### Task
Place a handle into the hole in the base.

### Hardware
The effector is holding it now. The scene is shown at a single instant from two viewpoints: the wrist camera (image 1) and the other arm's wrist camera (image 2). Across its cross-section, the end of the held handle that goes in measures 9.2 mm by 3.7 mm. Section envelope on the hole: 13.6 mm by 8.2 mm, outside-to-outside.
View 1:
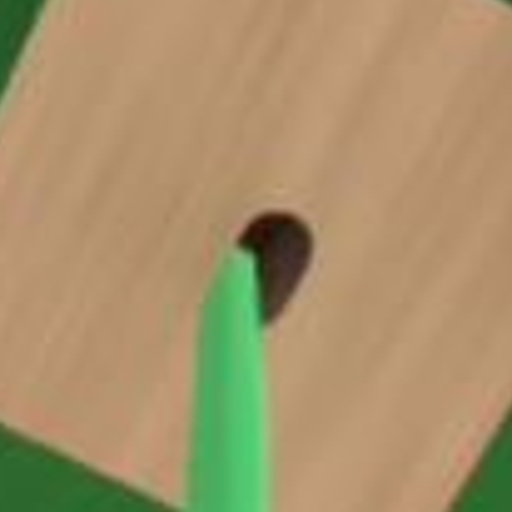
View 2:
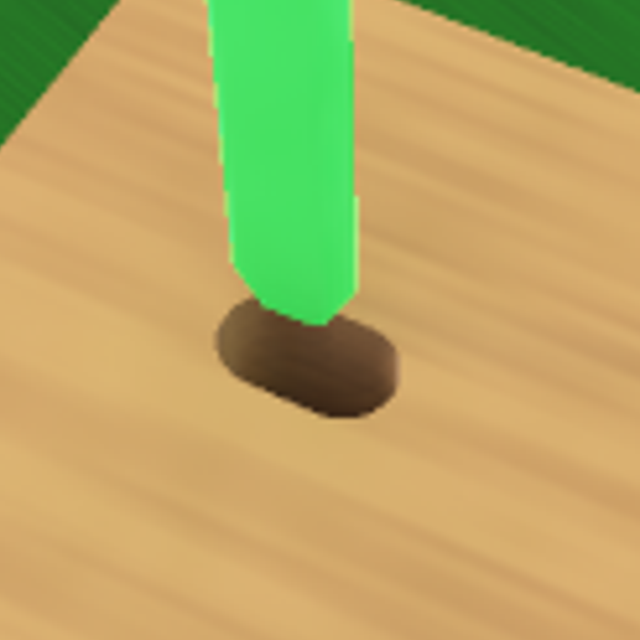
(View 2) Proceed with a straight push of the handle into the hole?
Not yet. Roll the handle 2.5 deg clockwise, as seen from its back end. Shift the handle 4.3 mm nearer to the camera. Then push it straight in.
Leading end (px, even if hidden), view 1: (225, 279)
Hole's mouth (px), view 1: (264, 270)
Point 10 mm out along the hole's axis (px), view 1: (266, 292)
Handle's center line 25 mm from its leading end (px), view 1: (224, 341)
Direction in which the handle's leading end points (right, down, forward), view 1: [0.02, -0.35, 0.94]
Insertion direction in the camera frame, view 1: [0.02, -0.34, 0.94]
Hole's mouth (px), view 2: (308, 355)
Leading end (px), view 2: (295, 304)
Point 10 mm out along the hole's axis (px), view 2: (304, 270)
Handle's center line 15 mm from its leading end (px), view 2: (288, 171)
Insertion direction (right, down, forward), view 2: [-0.02, 0.53, 0.85]
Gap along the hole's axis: 0.2 mm
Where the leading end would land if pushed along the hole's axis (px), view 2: (296, 306)
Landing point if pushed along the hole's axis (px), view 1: (225, 279)
